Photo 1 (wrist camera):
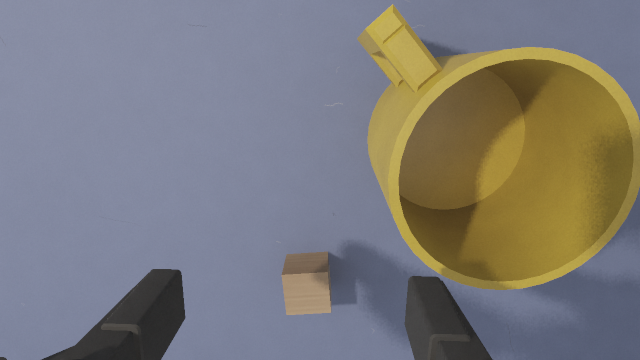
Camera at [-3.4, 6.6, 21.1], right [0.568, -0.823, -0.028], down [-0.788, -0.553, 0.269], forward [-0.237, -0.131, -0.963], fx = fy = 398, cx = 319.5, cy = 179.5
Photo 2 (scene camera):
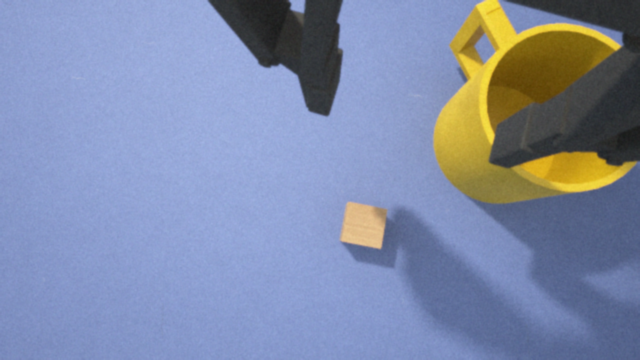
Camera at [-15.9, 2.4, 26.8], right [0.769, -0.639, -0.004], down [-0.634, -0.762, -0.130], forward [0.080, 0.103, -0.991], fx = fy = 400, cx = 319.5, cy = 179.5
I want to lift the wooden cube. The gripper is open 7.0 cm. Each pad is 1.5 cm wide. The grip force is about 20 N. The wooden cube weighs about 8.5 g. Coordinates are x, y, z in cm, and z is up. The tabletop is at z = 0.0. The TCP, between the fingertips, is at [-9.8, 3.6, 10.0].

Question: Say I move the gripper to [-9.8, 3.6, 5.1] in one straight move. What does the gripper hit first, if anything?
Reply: The mug

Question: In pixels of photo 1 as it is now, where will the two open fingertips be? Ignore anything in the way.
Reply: [224, 232] and [385, 236]

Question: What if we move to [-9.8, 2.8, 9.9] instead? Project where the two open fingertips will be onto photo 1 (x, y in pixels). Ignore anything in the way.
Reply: [208, 305] and [426, 312]

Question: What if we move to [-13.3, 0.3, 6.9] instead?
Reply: [238, 354] and [403, 359]
